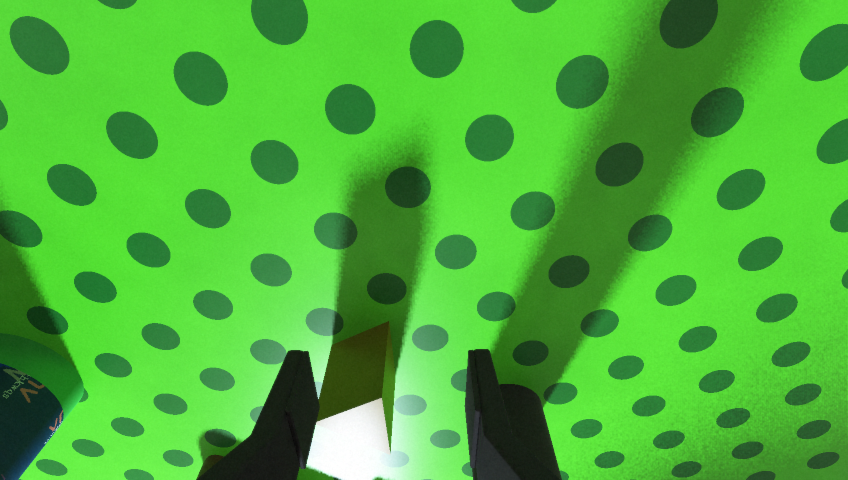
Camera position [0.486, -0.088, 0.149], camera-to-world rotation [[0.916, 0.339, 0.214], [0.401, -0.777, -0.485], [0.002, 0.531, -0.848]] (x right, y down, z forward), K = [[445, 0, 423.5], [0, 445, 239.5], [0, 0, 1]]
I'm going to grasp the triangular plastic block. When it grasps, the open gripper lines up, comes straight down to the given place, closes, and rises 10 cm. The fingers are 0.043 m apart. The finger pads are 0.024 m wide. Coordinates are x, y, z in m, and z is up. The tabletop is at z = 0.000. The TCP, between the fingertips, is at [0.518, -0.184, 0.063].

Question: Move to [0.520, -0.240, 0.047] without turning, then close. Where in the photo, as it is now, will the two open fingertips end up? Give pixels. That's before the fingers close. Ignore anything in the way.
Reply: [287, 438] and [401, 437]

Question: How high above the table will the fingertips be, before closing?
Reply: 0.047 m

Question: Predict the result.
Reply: The fingers miss it, and close on air.
